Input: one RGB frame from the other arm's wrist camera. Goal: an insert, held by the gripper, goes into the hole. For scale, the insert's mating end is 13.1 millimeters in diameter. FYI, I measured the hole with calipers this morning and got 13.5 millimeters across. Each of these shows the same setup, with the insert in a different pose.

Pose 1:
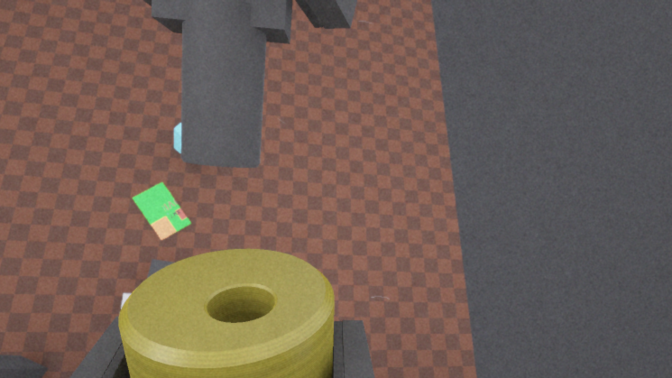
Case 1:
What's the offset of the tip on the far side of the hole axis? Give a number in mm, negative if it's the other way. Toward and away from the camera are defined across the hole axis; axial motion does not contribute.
-0.7
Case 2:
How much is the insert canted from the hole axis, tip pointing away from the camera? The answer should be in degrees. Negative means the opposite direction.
-9
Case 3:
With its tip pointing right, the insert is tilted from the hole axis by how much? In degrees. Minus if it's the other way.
-7
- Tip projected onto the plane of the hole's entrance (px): (234, 303)

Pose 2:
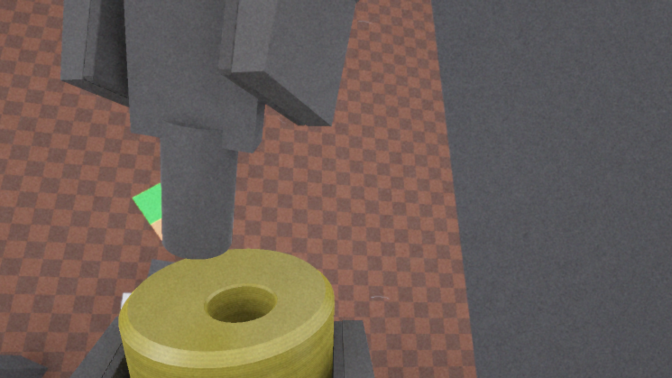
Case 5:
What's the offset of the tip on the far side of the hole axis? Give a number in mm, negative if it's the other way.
5.0
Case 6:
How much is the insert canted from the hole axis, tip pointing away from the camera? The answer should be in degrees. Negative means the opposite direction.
6
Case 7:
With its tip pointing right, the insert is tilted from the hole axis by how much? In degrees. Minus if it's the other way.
-7
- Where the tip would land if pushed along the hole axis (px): (204, 293)

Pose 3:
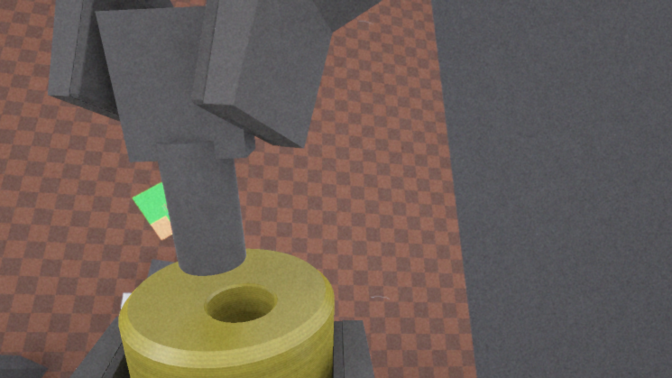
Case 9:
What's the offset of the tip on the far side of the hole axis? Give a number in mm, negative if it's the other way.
3.3
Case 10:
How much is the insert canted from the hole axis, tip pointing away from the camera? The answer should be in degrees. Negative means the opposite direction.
-2
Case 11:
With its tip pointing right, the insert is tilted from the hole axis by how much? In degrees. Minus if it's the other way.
3
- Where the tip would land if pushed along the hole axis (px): (217, 295)

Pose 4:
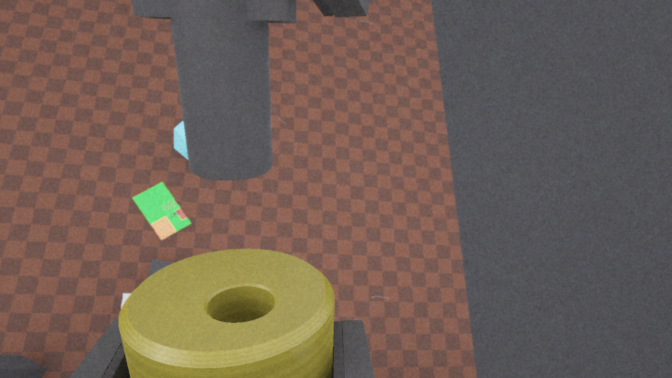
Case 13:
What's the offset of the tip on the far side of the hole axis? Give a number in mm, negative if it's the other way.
-5.6
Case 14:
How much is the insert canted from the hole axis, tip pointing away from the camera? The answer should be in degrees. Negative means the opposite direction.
3
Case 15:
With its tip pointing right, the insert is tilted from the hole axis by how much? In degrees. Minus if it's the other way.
0
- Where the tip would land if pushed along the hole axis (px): (244, 316)

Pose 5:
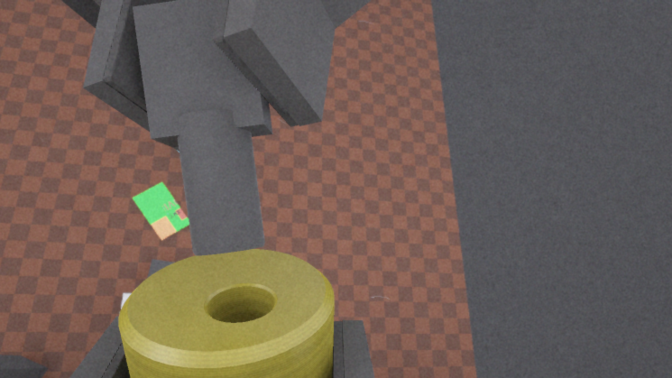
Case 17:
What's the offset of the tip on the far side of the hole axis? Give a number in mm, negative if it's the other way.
-1.7
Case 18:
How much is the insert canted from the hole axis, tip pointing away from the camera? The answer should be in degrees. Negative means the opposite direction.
-22
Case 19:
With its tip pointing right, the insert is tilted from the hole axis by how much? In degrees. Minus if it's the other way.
2
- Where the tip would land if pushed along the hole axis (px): (235, 306)

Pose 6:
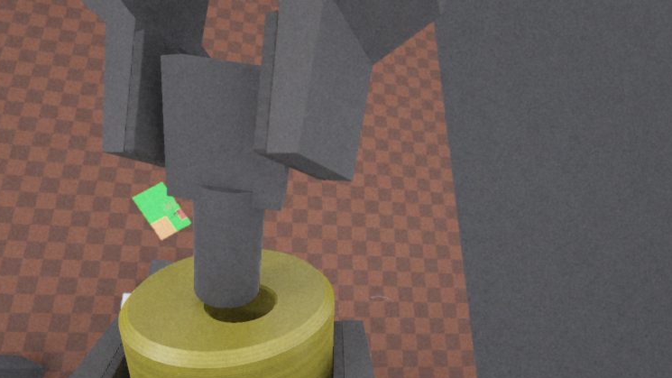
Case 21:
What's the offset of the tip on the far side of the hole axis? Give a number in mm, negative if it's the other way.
3.6
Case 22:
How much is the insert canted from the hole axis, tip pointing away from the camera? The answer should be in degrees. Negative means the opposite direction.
5
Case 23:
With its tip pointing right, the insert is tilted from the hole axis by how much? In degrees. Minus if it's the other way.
-6
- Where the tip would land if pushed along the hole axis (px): (227, 293)
